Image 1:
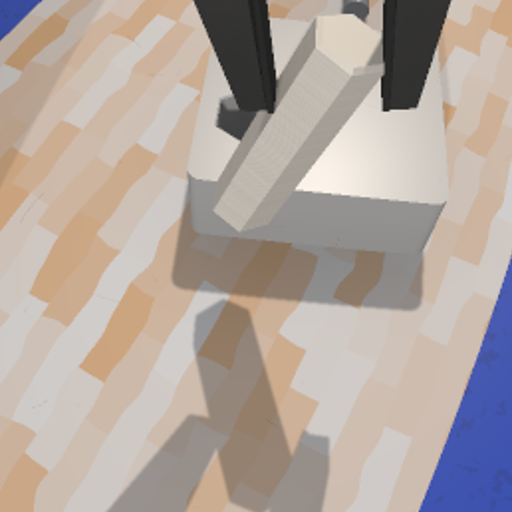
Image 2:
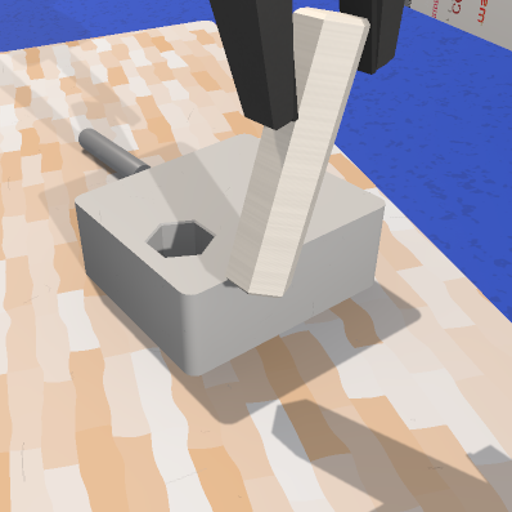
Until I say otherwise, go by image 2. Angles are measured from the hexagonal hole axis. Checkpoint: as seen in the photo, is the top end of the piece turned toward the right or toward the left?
right
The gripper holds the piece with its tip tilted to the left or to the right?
The tip is tilted to the left.
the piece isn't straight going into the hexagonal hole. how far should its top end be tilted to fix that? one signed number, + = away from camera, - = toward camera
-11°
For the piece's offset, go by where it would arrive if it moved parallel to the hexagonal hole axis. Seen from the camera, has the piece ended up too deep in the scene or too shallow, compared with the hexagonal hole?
Too shallow
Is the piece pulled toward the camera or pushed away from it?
pulled
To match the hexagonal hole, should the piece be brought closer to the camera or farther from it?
Farther
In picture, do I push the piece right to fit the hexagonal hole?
No
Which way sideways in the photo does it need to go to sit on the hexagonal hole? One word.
left
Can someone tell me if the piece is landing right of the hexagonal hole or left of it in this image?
It's landing right of it.
